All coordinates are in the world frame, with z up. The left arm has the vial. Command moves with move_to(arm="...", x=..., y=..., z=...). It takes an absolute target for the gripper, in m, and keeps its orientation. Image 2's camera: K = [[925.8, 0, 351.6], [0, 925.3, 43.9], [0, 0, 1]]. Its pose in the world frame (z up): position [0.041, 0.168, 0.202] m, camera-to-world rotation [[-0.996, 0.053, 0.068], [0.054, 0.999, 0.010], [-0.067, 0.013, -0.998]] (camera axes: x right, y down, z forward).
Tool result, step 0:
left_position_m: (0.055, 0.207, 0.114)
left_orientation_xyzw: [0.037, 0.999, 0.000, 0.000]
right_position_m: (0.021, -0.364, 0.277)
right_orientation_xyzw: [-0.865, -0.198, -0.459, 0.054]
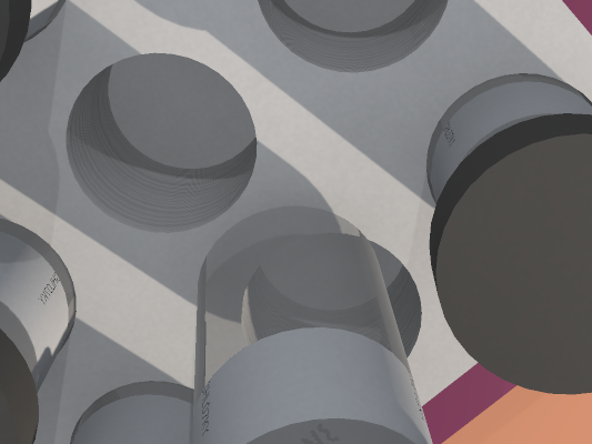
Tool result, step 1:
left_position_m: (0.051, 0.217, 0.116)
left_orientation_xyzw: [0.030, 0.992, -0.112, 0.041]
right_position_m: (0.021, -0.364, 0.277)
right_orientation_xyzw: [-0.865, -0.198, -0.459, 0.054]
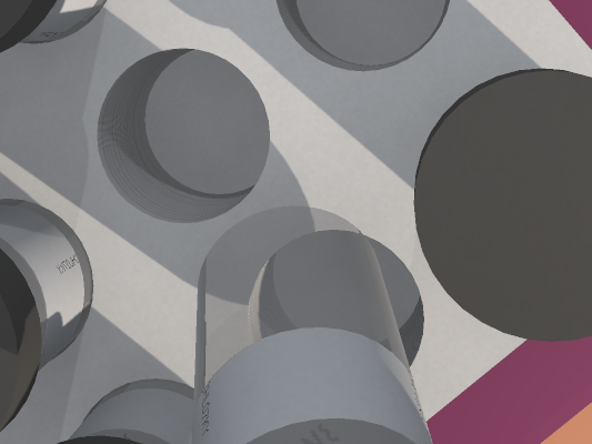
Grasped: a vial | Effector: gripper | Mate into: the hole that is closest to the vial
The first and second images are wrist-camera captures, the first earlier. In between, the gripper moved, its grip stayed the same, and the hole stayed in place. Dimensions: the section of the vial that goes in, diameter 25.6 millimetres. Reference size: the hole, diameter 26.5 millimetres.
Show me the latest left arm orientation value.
[0.030, 0.992, -0.112, 0.041]

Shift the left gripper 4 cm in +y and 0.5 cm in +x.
move_to(arm="left", x=0.056, y=0.257, z=0.116)

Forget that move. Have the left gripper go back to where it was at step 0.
move_to(arm="left", x=0.055, y=0.207, z=0.114)
